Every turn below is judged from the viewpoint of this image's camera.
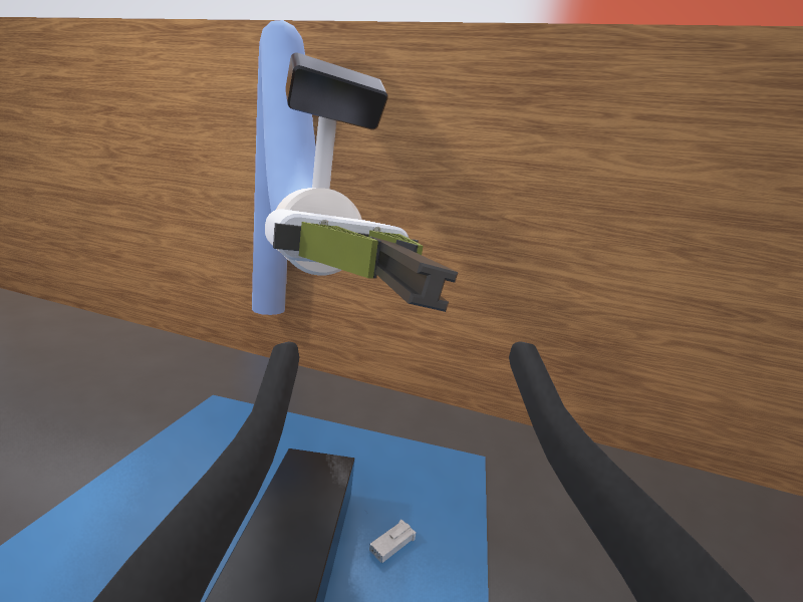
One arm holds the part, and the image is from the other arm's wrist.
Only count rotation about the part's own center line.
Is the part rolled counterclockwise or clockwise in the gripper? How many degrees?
Clockwise, 8°

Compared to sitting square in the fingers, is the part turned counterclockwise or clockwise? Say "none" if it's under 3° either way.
Clockwise
